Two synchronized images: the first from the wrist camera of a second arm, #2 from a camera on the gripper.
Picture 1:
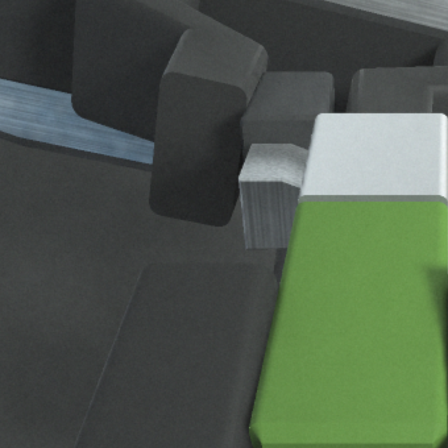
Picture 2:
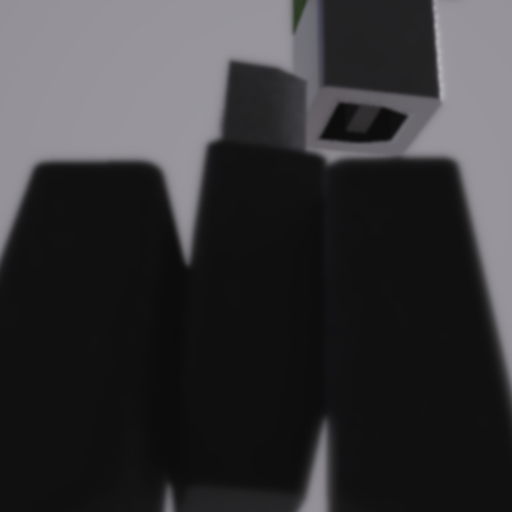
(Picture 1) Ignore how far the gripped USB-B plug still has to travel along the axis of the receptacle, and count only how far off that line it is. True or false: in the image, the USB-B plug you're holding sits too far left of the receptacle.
True
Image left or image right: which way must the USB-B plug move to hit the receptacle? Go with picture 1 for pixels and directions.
Image right
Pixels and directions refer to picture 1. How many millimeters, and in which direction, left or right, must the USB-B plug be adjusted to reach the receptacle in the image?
10.0 mm, right
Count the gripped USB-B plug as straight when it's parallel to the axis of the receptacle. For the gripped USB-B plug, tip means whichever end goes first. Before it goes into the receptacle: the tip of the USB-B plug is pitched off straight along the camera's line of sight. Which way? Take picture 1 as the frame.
Toward the lens
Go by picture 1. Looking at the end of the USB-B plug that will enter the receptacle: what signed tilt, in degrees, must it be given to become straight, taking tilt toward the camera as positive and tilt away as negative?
-15°
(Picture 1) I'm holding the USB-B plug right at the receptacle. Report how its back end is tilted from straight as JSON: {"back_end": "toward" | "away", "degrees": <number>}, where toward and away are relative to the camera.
{"back_end": "away", "degrees": 15}
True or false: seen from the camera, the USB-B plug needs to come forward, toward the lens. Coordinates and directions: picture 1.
True
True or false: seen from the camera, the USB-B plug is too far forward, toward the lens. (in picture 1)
False
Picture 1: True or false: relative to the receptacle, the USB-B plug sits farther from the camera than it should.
True
